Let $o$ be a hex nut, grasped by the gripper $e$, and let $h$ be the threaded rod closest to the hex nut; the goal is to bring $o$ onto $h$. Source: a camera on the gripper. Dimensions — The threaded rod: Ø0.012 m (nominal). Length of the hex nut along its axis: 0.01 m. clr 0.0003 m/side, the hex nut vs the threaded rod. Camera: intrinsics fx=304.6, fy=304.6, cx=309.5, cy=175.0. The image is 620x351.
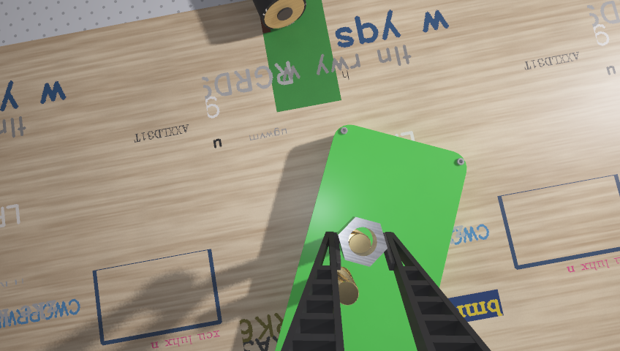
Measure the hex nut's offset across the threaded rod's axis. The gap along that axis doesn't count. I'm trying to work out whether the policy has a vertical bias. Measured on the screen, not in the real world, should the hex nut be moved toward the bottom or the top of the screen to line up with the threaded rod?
Bottom

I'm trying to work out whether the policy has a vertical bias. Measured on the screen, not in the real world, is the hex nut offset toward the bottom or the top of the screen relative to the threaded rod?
Top

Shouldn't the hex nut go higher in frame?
No

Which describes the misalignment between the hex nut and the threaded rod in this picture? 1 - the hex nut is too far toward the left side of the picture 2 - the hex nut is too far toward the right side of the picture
1

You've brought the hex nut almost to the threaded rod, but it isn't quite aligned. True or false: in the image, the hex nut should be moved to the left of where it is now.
False

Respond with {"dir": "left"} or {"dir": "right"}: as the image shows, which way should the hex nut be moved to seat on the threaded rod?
{"dir": "right"}
